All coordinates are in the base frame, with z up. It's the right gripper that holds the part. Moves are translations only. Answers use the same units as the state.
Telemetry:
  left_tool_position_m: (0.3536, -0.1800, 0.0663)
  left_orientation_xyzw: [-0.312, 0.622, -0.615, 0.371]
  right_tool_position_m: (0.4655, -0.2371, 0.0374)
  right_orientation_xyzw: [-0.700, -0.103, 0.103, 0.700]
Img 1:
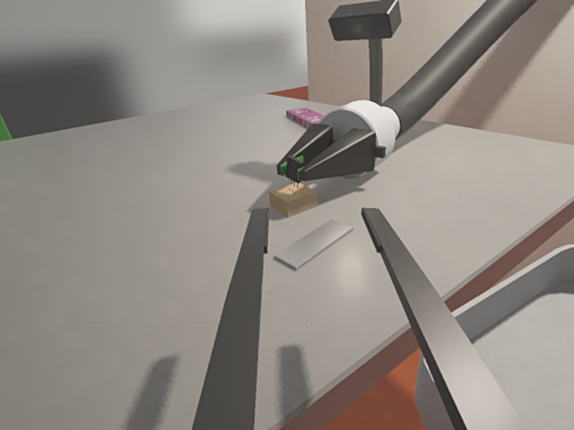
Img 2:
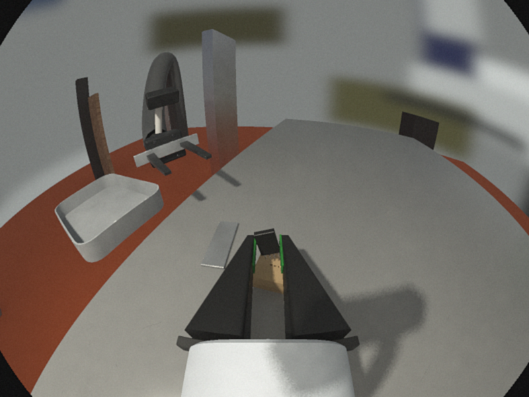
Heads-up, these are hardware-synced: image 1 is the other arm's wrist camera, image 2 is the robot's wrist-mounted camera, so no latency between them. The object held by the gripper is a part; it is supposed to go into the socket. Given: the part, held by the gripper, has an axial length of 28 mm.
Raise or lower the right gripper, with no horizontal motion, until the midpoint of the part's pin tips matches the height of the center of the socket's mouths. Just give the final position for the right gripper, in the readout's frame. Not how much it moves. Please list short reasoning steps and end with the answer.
Now at (0.4655, -0.2371, 0.0374)
Move by (0.0000, 0.0000, -0.0073)
x: 0.4655 + 0.0000 = 0.4655
y: -0.2371 + 0.0000 = -0.2371
z: 0.0374 - 0.0073 = 0.0301
Final answer: (0.4655, -0.2371, 0.0301)

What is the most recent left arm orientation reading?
[-0.312, 0.622, -0.615, 0.371]

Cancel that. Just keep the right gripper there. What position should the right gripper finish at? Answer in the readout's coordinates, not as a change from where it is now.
(0.4655, -0.2371, 0.0374)
